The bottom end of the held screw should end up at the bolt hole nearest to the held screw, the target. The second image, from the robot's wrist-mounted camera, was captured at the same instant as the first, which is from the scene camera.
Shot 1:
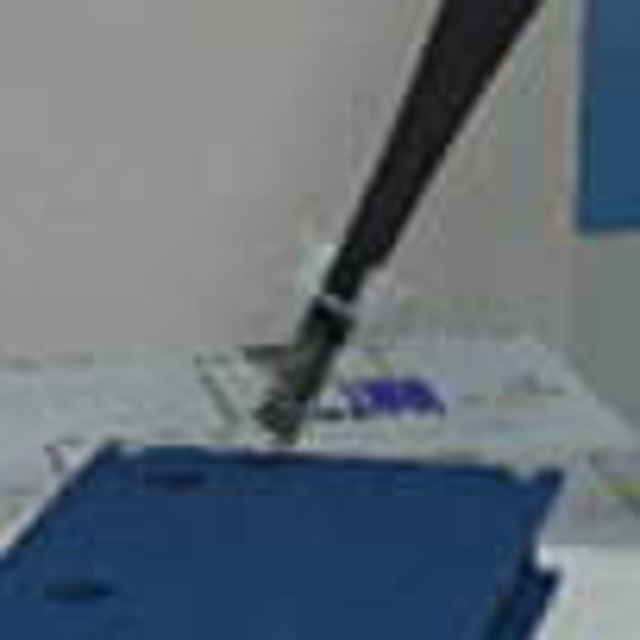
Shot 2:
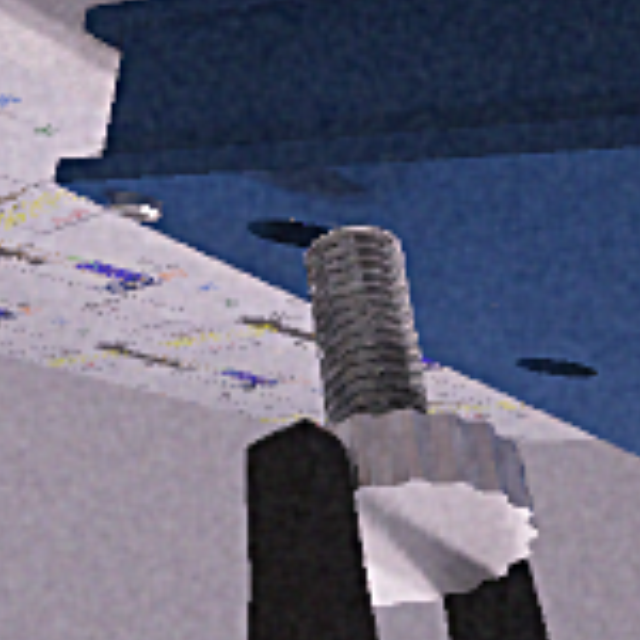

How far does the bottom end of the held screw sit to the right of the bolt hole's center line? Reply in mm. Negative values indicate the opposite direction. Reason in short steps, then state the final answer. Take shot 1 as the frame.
Tip at (271, 436), bolt hole at (174, 479)
Gap along the axis ≈ 4.5 mm
Pushed straight in, it lands at (271, 467)
Its miss has a component of 97.4 px to the right
Scale that way ≈ 6.88 px/mm
Offset = 97.4 / 6.88 = 14.2 mm
Final answer: +14.2
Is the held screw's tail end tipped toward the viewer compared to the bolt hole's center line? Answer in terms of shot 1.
no
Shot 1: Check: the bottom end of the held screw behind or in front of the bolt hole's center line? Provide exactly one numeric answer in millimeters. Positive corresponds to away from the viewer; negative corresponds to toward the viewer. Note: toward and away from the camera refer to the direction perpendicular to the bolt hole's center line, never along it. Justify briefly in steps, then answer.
Shot 1: tip at (271, 436), bolt hole at (174, 479)
Shot 2: tip at (352, 252), bolt hole at (295, 234)
Let g be the gap along the axis, d the offset away from shot 1's camera, and s the offset to the right in shot 1
s ≈ 14.2 mm
In shot 1 it looks 5.9 mm out along the axis: 0.96 g + 0.28 d = 5.9
In shot 2 it looks 4.8 mm across the axis (right is positive): -0.76 d + 0.65 s = 4.8
Solving: g = 4.4 mm, d = 5.8 mm
Final answer: +5.8
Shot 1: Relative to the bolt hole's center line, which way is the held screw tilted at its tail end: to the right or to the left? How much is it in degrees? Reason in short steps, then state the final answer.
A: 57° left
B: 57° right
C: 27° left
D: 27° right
Tip at (271, 436)
20 mm back along its center line: (334, 310)
If it were straight, that would be at (271, 297)
The difference has a component of 64.1 px to the right
At about 6.99 px/mm, that's 64.1 / 6.99 = 9.2 mm
Its tail end leans asin(9.2 / 20) = 27° that way, so its tip points to the left
Final answer: D
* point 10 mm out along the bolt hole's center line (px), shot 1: (173, 410)
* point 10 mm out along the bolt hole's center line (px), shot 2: (278, 340)
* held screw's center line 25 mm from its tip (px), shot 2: (395, 522)
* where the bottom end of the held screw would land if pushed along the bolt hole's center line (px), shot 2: (360, 199)
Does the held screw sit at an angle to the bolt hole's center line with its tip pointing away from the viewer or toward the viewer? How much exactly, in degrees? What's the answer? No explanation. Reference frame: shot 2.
away, 25°
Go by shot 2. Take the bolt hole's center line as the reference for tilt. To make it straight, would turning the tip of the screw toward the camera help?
Yes
